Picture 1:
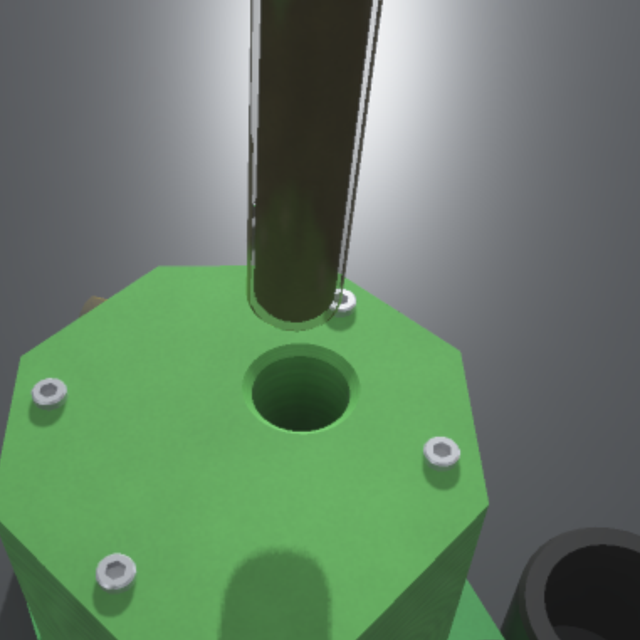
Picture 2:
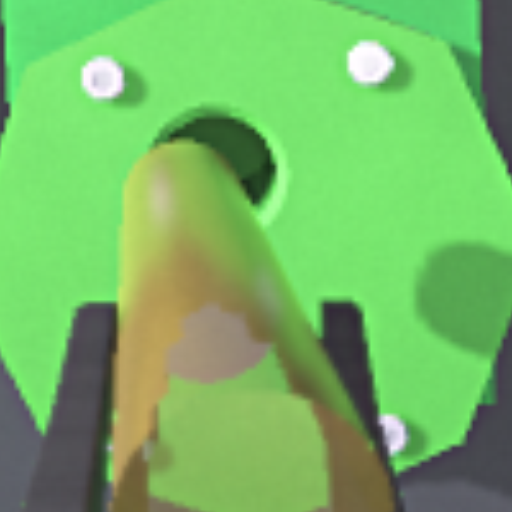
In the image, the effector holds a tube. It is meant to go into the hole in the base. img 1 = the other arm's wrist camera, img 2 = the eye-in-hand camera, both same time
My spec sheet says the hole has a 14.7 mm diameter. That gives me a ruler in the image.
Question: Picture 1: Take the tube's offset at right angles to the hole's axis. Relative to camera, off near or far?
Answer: Far
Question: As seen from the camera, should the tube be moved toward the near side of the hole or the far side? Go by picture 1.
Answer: near
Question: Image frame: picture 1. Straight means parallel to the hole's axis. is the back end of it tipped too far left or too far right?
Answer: right
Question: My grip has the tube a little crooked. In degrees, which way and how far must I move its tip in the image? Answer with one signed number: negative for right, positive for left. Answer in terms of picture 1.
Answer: -2°
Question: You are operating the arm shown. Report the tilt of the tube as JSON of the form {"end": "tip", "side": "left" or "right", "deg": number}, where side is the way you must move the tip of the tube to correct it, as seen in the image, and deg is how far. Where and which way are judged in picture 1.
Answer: {"end": "tip", "side": "right", "deg": 2}
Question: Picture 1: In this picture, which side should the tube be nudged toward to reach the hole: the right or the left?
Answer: It should be nudged toward the right.
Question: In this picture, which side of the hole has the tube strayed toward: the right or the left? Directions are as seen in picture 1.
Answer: It has strayed toward the left.
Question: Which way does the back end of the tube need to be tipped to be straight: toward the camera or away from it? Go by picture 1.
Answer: The back end needs to be tipped away from the camera.
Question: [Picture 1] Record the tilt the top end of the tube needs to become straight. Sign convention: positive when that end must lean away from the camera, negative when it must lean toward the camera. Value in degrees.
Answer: 5°
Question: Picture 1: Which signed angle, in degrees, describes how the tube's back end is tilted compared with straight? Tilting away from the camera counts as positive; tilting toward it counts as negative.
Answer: -5°
